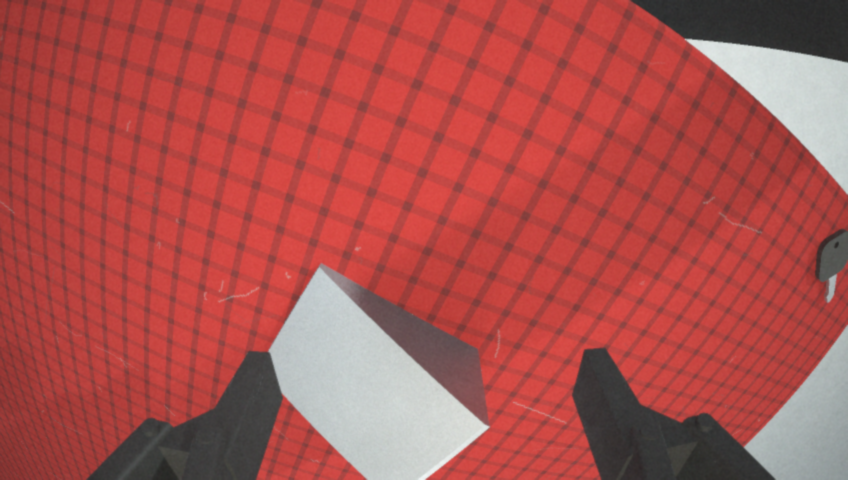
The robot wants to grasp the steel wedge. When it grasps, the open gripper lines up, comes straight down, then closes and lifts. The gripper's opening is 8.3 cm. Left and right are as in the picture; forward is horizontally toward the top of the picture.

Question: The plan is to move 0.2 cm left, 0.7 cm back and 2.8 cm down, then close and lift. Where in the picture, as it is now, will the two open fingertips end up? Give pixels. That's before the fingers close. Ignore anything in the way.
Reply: (297, 333) and (545, 331)

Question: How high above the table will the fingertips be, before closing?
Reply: 2.1 cm

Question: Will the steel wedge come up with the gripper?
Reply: No.
